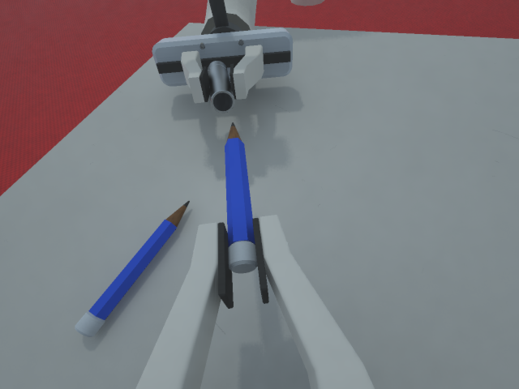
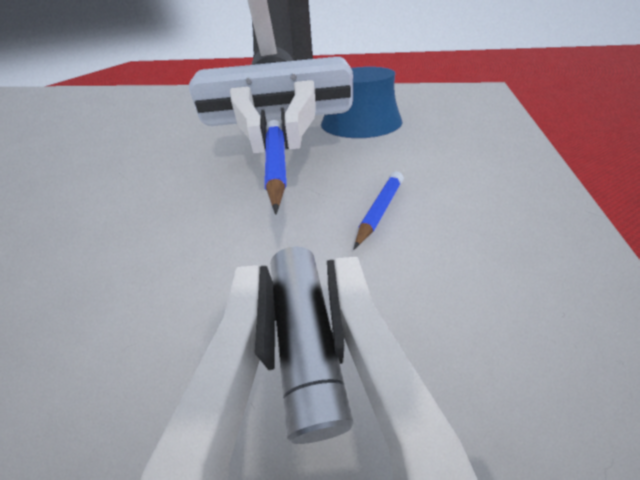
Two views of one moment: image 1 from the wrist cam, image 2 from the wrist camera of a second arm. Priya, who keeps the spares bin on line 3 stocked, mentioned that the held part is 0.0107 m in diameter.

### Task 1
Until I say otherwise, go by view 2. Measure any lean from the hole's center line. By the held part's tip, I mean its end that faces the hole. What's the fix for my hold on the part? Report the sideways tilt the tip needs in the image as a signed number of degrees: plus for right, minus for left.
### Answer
4°
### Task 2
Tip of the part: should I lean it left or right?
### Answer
Right.
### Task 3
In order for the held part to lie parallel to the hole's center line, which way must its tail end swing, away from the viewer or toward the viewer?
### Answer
toward
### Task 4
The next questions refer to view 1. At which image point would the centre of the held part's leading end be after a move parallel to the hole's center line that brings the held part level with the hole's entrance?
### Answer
[228, 101]
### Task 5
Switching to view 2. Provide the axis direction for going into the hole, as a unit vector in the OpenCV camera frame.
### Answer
[0.19, 0.71, -0.68]
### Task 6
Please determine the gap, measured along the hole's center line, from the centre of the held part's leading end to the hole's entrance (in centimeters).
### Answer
2.75 cm
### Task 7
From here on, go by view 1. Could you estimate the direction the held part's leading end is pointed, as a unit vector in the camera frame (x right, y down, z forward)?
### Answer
[-0.11, -0.78, 0.62]
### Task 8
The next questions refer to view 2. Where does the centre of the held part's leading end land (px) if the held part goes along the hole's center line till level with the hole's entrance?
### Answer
[282, 262]
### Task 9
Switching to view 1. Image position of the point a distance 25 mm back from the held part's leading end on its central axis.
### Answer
[234, 150]
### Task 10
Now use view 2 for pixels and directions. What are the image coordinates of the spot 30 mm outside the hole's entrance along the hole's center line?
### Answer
[283, 208]
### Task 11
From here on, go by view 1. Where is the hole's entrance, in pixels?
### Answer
[222, 102]
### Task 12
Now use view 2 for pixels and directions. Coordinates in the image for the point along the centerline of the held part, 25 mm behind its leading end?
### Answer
[275, 181]
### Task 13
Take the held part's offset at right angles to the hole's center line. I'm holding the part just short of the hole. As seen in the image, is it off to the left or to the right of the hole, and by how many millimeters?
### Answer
To the left, 3.7 mm
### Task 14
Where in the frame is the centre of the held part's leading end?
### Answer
[275, 213]
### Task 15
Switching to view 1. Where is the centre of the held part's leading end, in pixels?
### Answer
[232, 123]
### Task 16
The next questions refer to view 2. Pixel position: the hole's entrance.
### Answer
[292, 261]
